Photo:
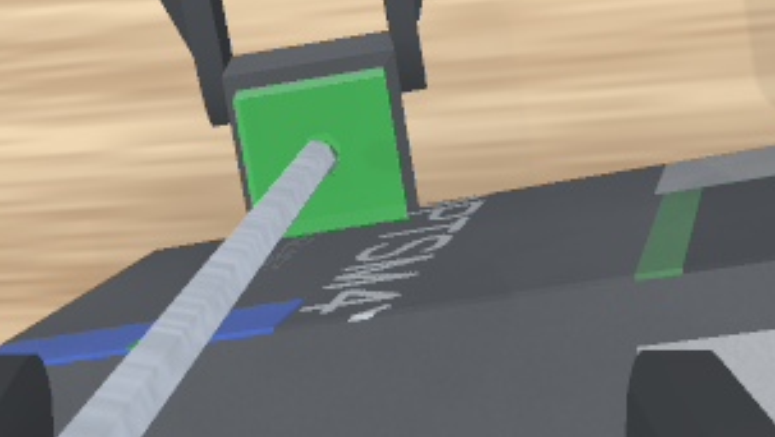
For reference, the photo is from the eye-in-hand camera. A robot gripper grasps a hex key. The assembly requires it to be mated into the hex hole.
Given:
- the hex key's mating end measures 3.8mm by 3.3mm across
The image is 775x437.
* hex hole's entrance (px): (321, 159)
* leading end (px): (317, 156)
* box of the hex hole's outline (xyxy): [302, 141, 339, 177]
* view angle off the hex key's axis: 14°
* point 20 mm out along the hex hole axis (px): (318, 209)
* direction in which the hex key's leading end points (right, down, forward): [0.15, -0.15, 0.98]

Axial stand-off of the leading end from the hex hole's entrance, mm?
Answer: Hard to tell from nearly end-on: roughly 0 to 12 mm. A side view would help.
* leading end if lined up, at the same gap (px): (320, 169)
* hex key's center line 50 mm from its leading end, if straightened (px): (307, 323)
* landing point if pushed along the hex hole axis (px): (317, 147)

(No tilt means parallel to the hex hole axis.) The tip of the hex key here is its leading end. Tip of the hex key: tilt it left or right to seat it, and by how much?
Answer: Left by 8°

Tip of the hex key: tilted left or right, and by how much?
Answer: Right by 8°

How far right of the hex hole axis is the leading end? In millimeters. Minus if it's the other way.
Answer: -0.3

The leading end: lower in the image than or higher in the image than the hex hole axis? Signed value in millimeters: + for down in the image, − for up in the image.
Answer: -1.3

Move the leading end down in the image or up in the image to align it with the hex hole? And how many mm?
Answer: down, 1.3 mm

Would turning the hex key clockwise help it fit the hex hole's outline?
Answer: No.

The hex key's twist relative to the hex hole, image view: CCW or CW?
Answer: CW

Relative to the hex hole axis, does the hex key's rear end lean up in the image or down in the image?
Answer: up

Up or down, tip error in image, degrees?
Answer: Down 2°
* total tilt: 8°
